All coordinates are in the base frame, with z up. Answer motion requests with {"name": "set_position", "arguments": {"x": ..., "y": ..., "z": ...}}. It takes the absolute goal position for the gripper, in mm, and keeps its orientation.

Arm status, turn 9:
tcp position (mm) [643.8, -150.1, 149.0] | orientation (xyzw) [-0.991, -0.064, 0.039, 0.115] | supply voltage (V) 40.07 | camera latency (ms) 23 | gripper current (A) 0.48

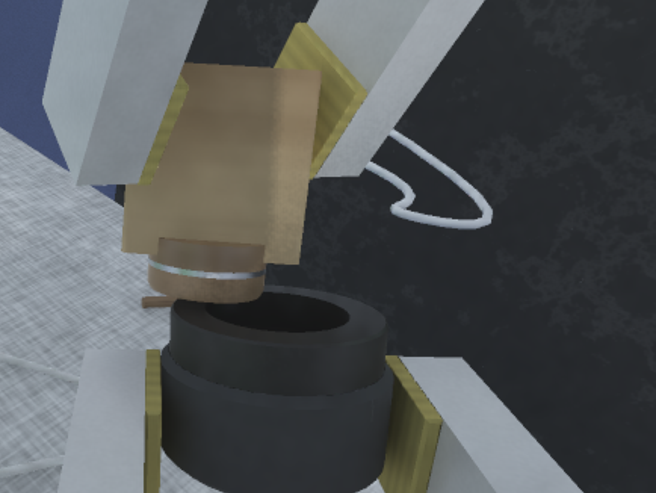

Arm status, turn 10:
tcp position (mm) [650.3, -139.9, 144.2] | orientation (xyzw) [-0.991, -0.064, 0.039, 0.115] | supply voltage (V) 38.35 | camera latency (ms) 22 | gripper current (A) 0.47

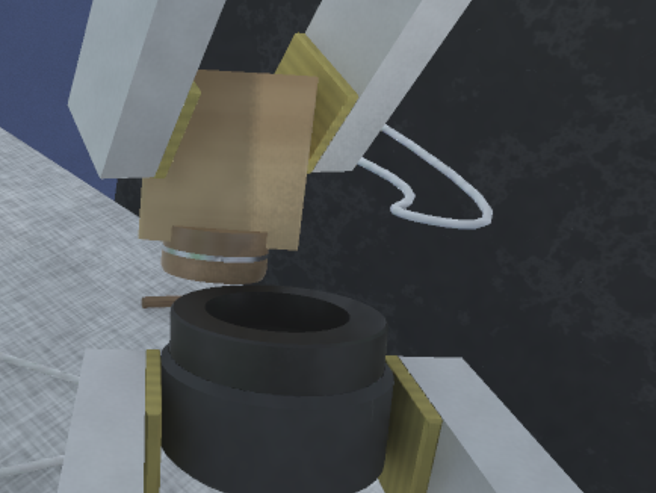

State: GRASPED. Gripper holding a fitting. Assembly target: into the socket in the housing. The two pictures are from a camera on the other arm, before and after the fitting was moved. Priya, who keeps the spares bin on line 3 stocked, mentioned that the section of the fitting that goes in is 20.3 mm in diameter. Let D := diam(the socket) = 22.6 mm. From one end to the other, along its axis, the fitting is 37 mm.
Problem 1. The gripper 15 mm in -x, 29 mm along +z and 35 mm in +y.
{"name": "set_position", "arguments": {"x": 635.3, "y": -104.9, "z": 173.2}}

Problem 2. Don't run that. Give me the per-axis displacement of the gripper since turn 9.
[6.5, 10.2, -4.8]
